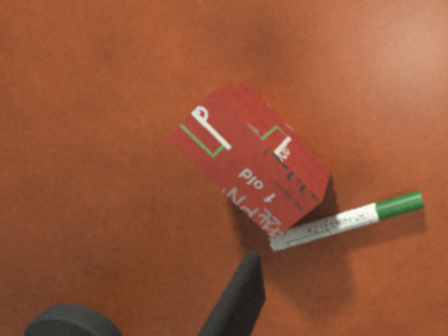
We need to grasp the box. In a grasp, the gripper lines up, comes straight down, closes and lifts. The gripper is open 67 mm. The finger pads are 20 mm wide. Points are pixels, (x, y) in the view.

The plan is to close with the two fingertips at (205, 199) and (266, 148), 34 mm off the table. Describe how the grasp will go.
A finger hits the box on the way in.
